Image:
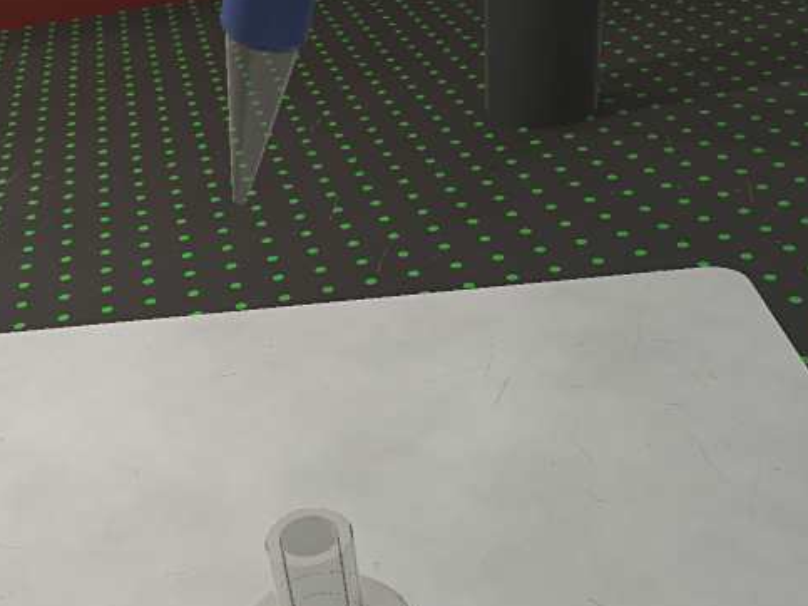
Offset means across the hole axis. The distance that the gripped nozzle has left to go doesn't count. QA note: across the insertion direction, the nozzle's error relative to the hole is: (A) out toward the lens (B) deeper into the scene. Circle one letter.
A
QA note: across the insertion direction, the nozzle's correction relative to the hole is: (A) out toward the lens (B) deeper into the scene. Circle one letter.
B
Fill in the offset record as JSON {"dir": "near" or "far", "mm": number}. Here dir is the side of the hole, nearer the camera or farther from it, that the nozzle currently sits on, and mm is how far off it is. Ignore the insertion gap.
{"dir": "near", "mm": 2.8}
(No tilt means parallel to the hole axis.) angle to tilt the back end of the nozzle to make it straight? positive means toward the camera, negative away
-7°
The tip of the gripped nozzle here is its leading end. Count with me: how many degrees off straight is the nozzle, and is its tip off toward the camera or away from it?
7 degrees, away from the camera.
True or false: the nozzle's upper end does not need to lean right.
true
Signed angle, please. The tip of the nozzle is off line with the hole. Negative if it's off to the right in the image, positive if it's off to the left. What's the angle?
17°
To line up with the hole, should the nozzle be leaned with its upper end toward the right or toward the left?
Its upper end should be leaned toward the left.
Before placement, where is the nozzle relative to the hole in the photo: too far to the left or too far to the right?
It's too far to the left.
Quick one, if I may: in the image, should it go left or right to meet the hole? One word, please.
right
